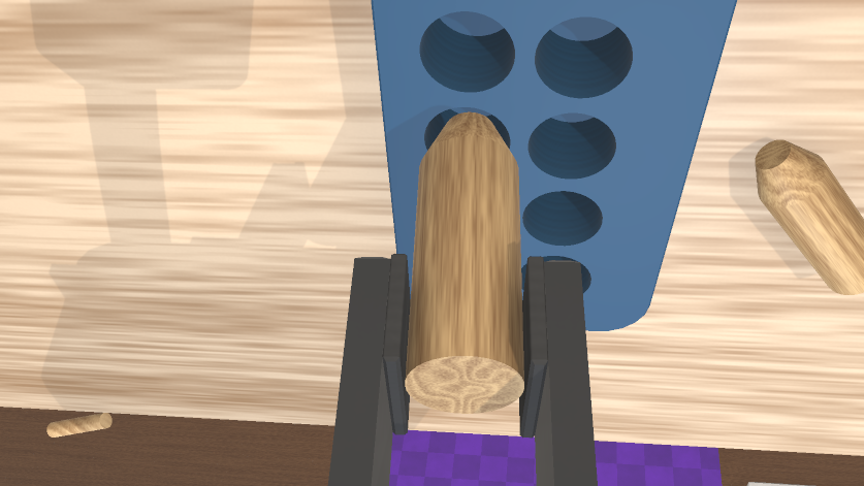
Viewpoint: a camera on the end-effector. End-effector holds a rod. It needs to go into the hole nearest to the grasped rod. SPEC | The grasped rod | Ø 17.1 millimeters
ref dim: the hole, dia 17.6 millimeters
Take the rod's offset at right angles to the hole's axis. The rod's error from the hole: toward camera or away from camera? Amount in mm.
Away from camera, 6 mm.
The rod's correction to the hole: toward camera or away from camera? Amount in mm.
Toward camera, 6 mm.
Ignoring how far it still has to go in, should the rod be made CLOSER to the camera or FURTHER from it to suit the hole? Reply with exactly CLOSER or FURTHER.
CLOSER
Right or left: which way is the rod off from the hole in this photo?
It's off to the right.
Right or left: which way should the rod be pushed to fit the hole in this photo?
It should be pushed to the left.
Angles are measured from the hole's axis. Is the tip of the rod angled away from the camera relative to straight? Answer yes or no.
no
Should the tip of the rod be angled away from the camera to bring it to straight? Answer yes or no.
yes
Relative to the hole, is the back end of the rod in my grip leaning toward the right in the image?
Yes
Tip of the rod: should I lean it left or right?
Right.
